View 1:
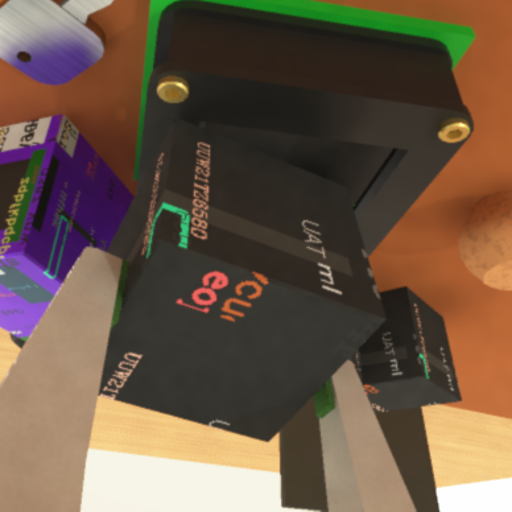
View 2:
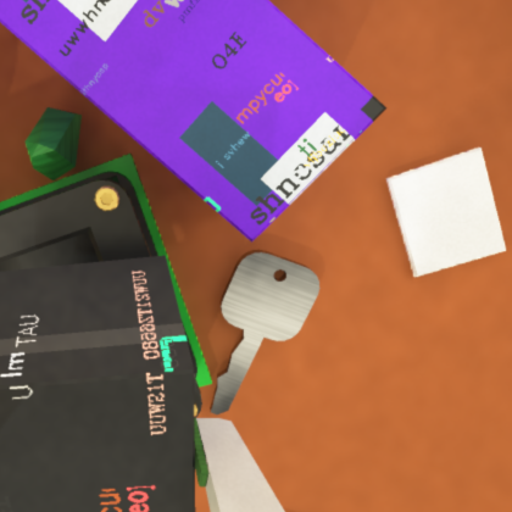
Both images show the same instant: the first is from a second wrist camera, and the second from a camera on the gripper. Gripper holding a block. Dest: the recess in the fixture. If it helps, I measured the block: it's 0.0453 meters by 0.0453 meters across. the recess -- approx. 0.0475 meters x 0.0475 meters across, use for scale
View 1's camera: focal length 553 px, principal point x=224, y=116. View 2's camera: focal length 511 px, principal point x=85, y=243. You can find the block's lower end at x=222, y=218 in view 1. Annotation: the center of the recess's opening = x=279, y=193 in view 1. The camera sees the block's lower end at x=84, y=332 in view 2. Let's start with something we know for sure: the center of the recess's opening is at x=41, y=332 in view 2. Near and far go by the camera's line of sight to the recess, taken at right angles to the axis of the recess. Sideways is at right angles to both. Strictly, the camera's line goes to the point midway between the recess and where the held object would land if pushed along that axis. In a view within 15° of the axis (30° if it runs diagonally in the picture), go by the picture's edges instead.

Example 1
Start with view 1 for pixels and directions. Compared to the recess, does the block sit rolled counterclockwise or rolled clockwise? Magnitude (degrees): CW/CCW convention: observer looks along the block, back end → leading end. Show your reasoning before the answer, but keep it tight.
Across its leading end, its midline runs from x=141, y=188 to x=297, y=246
Matched to the recess, that would run from x=135, y=206 to x=306, y=230
So it's rolled about 16° clockwise
=> clockwise, 16°
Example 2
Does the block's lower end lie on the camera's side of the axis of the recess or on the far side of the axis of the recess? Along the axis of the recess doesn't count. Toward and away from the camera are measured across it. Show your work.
View 1: leading end at x=222, y=218, recess at x=279, y=193
View 2: leading end at x=84, y=332, recess at x=41, y=332
Let g be the gap along the axis, d the offset away from view 1's camera, and s the offset to the right in view 1
s ≈ -15.0 mm
In view 1 it looks 6.0 mm out along the axis: 0.84 g + 0.54 d + 0.03 s = 6.0
In view 2 it looks 10.3 mm across the axis (right is positive): -0.88 d - 0.48 s = 10.3
Solving: g = 9.9 mm, d = -3.5 mm
=> camera's side
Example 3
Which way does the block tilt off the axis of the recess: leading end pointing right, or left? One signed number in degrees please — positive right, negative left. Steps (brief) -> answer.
Leading end at x=222, y=218
30 mm back along its center line: x=221, y=315
If it were straight, that would be at x=217, y=339
The difference has a component of 5.9 px right
At about 4.68 px/mm, that's 5.9 / 4.68 = 1.3 mm
Its back end leans asin(1.3 / 30) = 2° that way, so its leading end points left
=> -2
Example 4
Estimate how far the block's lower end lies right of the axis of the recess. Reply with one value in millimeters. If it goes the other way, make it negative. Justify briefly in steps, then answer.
Leading end at x=222, y=218, recess at x=279, y=193
Gap along the axis ≈ 10.0 mm
Pushed straight in, it lands at x=223, y=185
Its miss has a component of 56.2 px left
Scale that way ≈ 3.74 px/mm
Offset = 56.2 / 3.74 = 15.0 mm
=> -15.0
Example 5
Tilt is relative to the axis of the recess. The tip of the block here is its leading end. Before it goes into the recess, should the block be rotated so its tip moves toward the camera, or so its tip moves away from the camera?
It should be rotated so its tip moves toward the camera.
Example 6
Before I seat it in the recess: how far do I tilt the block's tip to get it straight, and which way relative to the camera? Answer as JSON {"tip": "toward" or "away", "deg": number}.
{"tip": "toward", "deg": 19}
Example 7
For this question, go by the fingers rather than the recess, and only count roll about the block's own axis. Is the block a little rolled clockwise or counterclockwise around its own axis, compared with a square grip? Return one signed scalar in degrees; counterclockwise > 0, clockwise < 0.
7
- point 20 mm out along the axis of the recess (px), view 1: x=282, y=262
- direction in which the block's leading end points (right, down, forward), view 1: [0.00, -0.51, 0.86]
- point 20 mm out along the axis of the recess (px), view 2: x=24, y=363
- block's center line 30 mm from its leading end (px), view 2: x=84, y=421
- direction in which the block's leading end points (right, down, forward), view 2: [0.00, -0.51, 0.86]
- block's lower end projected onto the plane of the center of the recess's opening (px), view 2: x=89, y=318
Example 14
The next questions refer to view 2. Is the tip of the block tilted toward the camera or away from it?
toward
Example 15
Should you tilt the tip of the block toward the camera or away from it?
away
